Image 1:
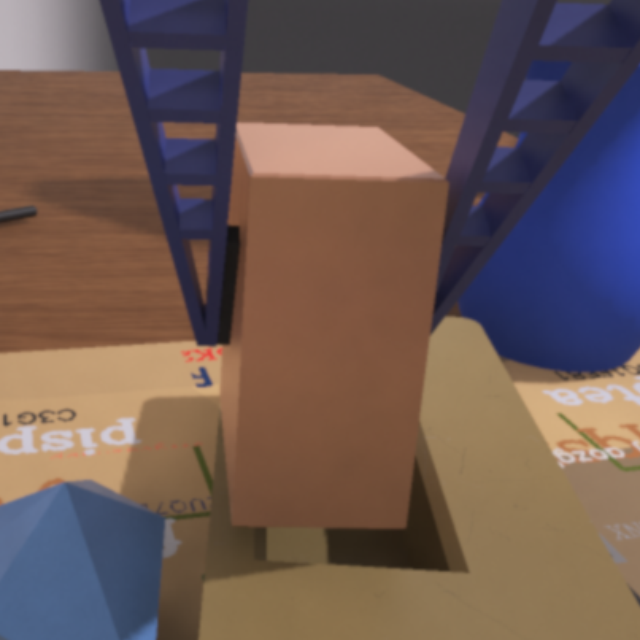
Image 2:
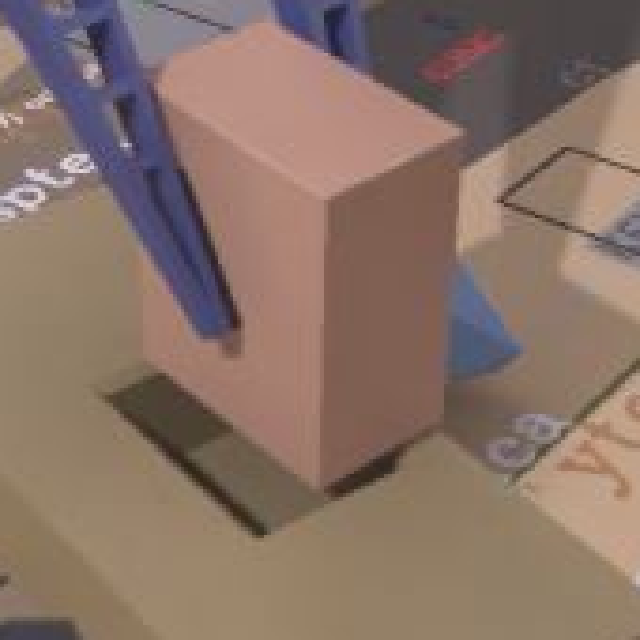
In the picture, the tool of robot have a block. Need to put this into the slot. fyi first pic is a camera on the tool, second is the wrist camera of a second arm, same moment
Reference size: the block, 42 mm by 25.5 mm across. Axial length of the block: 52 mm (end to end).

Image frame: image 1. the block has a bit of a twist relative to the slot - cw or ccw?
ccw
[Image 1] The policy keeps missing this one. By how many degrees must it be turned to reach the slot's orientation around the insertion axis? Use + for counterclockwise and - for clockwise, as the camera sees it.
-5°
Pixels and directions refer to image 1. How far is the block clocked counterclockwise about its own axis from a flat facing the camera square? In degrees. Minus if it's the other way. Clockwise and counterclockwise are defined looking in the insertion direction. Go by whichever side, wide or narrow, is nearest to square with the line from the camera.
10
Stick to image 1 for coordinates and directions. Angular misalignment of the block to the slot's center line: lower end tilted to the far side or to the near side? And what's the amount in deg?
Near side, 2°
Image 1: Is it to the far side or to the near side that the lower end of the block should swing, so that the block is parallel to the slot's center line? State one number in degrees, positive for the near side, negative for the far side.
-2
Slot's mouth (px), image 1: (346, 474)
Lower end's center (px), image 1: (300, 456)
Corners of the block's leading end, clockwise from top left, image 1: (222, 399), (351, 402), (402, 528), (234, 526)
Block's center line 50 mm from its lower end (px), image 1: (323, 162)
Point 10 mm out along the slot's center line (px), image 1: (352, 422)
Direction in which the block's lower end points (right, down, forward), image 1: [-0.04, 0.95, 0.32]
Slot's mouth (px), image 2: (248, 421)
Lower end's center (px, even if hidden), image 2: (290, 390)
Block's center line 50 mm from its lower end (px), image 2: (293, 115)
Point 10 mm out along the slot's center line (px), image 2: (246, 370)
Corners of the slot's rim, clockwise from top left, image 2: (103, 386), (239, 327), (401, 458), (258, 528)
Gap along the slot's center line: 2.7 mm
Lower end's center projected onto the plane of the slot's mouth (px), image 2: (290, 404)
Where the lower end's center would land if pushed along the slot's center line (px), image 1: (299, 469)
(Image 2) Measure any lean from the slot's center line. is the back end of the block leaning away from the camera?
no
